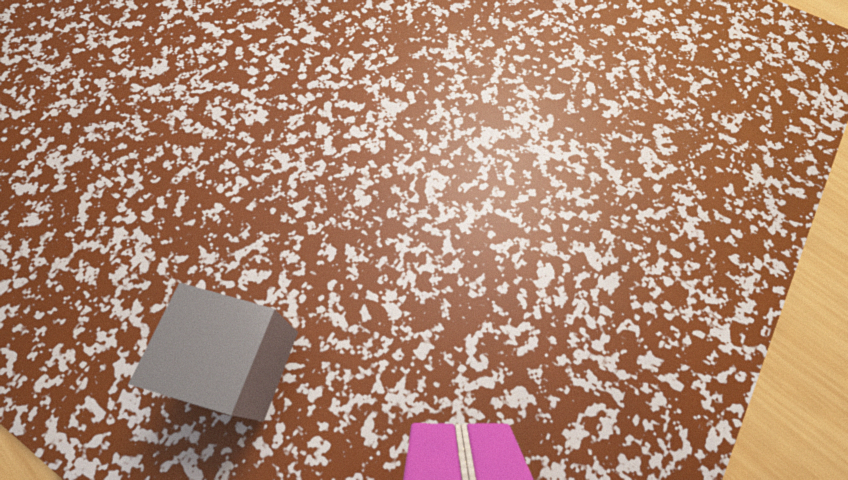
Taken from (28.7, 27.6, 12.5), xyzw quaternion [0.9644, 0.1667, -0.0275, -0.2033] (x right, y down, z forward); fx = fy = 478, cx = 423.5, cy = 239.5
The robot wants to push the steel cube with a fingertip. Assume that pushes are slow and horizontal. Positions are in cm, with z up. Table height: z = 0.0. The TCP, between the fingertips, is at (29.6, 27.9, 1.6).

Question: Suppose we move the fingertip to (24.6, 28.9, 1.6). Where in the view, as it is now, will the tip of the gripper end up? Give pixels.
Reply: (266, 325)

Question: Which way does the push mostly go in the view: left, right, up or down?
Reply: left

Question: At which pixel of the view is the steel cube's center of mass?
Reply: (223, 354)

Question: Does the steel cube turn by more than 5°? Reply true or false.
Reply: true

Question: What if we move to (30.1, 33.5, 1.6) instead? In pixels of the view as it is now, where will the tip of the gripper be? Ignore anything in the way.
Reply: (546, 226)

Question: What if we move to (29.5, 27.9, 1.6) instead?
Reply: (456, 446)
